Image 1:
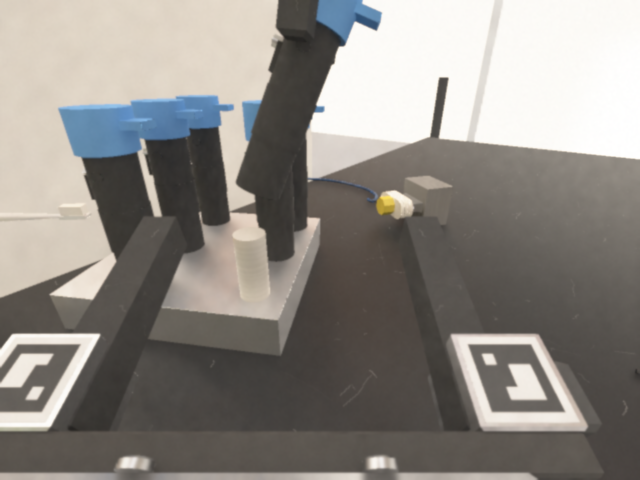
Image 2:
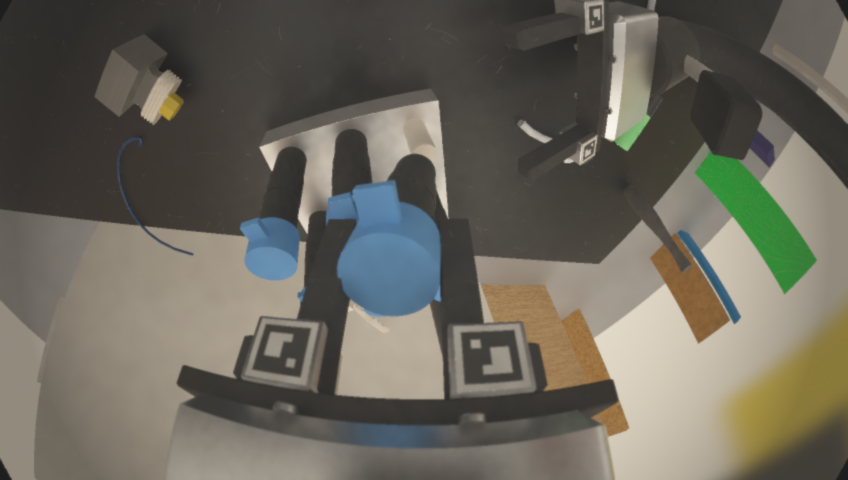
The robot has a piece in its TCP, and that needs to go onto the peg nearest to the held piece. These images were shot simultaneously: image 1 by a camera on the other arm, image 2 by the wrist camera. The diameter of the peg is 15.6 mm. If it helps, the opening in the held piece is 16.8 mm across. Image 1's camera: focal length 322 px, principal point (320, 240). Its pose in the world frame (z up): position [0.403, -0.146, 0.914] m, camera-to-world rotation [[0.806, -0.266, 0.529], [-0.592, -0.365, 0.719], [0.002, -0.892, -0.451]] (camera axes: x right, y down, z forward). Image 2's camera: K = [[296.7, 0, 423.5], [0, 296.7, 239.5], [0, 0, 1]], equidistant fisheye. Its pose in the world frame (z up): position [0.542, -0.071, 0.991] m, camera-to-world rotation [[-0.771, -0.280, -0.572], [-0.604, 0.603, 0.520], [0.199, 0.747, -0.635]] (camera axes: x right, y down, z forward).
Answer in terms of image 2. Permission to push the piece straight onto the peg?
Not yet. Swing the piece's tail end 8° right and 23° away from the camera, pivoting on its leading end. Move the piece 8 mm right and 4 mm away from the camera. Then guide it straight on.
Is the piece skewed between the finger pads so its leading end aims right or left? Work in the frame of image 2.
Right
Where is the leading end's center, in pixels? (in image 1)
(257, 190)
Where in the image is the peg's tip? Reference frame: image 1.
(248, 233)
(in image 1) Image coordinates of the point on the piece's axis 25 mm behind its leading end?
(275, 140)
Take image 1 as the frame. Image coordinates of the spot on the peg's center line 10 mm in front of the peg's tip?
(246, 214)
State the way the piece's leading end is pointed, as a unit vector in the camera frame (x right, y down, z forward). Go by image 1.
[-0.39, 0.87, 0.29]
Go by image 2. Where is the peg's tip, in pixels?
(424, 155)
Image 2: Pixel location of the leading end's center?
(415, 173)
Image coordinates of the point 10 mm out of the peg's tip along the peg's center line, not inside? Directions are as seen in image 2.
(428, 165)
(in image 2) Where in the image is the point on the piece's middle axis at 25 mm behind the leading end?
(410, 189)
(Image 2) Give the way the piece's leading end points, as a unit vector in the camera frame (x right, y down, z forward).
[0.05, -0.50, 0.87]
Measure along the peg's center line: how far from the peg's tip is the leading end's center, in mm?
19 mm
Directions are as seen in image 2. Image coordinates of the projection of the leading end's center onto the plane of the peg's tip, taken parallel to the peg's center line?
(409, 154)
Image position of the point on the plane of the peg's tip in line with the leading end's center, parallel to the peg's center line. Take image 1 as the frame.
(260, 226)
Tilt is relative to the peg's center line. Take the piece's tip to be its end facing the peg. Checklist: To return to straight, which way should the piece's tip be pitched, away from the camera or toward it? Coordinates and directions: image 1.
The tip should be pitched 3° away from the camera.
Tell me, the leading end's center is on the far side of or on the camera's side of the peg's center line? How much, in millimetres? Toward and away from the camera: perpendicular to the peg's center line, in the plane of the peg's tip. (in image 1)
7 mm to the far side
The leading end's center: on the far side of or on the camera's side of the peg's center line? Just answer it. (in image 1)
Far side
